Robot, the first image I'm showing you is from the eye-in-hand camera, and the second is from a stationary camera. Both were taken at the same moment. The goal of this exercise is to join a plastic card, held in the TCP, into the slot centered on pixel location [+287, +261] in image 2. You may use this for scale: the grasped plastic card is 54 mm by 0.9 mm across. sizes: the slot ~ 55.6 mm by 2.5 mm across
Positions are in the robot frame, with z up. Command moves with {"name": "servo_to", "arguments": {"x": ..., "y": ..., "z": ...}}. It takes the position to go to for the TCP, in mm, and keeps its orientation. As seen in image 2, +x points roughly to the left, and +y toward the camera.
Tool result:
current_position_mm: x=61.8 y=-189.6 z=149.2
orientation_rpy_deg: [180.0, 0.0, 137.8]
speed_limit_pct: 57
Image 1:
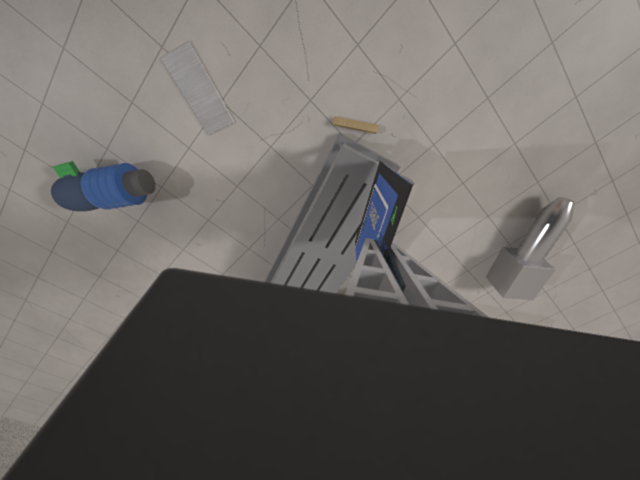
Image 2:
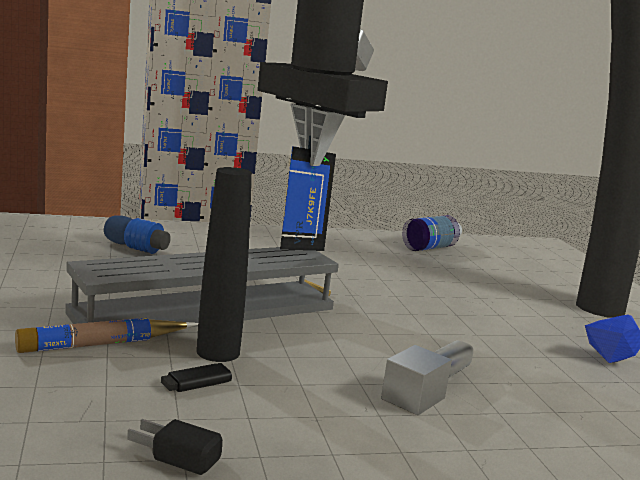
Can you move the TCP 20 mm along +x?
{"name": "servo_to", "arguments": {"x": 81.8, "y": -189.6, "z": 149.2}}
